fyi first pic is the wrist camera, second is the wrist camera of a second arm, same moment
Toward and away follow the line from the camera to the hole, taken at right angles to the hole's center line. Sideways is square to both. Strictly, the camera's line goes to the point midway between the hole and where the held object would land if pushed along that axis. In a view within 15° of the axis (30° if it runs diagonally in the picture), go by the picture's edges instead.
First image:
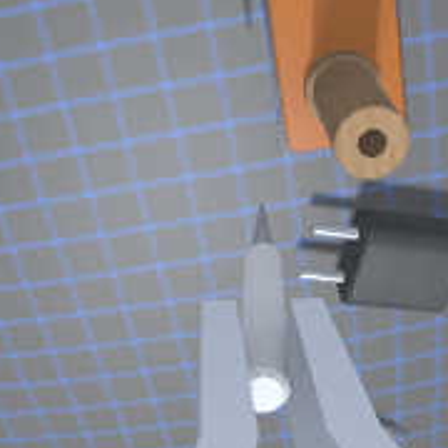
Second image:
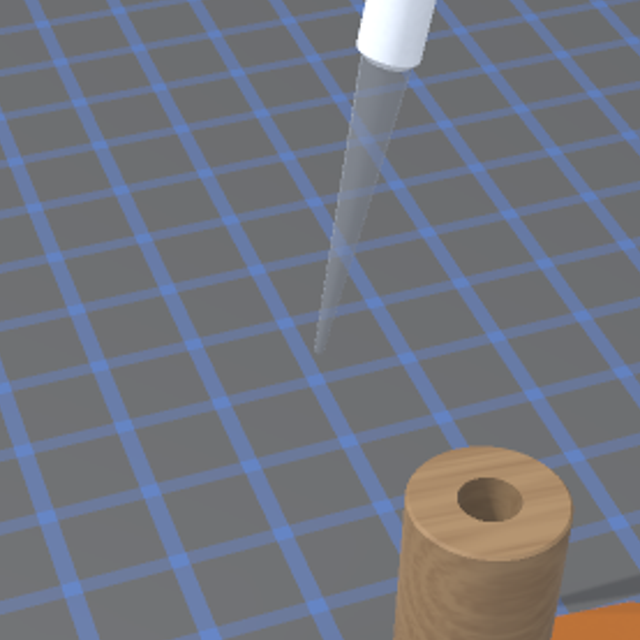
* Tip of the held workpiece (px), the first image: (261, 205)
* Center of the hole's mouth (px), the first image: (372, 143)
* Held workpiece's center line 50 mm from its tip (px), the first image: (262, 276)
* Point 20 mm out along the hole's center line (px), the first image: (390, 175)
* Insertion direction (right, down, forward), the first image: [0.05, -0.35, 0.93]
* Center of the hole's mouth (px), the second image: (490, 499)
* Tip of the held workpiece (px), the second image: (318, 351)
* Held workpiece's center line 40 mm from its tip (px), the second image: (387, 57)
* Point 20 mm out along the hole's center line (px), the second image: (507, 367)
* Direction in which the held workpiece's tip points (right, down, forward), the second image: [-0.26, 0.73, 0.63]
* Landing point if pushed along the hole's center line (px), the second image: (318, 359)
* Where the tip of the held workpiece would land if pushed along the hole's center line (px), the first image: (261, 203)

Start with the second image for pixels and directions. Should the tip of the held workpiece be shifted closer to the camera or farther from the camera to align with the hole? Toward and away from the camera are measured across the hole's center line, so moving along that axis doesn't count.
Closer

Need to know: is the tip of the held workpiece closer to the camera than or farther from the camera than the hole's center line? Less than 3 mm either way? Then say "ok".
Farther

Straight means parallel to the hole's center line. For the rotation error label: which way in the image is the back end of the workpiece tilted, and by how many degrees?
Right, 10°

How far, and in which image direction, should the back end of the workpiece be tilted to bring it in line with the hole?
10° to the left

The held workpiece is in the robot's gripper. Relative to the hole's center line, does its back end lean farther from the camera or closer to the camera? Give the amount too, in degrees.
Farther, 7°

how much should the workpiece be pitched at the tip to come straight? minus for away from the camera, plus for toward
-7°
